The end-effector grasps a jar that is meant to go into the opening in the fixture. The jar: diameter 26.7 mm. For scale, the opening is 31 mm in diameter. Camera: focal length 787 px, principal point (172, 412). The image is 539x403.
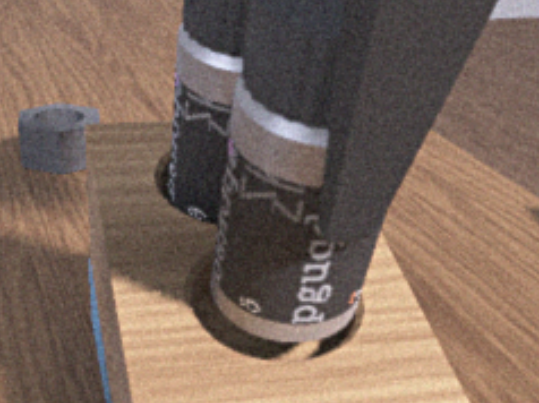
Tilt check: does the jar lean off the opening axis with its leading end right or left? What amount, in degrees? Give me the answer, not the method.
0°

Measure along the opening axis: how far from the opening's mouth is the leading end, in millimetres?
0.2 mm

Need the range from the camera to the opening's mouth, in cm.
14.9 cm

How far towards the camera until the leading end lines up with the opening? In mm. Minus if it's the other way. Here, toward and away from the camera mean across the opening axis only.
-0.3

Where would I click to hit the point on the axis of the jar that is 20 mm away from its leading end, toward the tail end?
(301, 207)

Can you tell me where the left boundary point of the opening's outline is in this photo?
(192, 280)

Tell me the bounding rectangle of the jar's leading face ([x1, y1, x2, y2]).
[221, 257, 342, 341]

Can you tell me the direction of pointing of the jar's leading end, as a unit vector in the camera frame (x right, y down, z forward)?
[-0.05, 0.63, 0.78]

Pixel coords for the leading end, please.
(281, 297)

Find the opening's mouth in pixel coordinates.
(274, 296)

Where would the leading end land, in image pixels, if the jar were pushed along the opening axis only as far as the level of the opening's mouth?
(281, 298)

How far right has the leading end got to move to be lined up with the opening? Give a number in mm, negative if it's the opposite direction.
-1.5

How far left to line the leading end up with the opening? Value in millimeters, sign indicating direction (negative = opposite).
1.5

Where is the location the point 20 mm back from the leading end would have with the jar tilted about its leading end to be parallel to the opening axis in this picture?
(301, 207)
